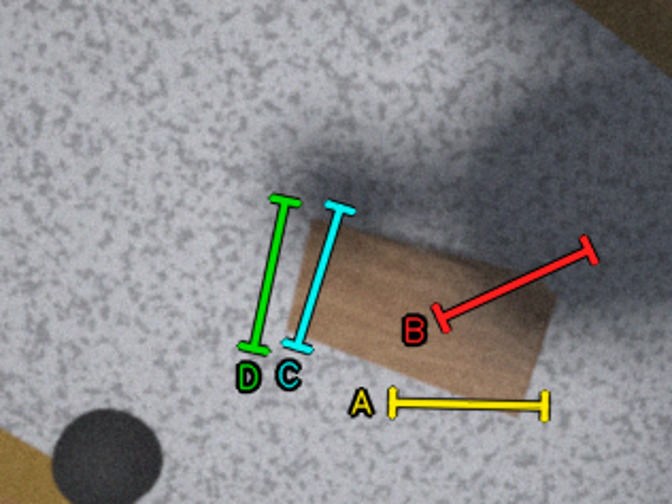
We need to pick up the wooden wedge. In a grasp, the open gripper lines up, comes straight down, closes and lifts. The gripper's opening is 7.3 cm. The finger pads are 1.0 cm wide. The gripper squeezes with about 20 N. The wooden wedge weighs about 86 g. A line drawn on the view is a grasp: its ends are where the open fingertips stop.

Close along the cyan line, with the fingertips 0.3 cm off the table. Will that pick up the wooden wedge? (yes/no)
yes
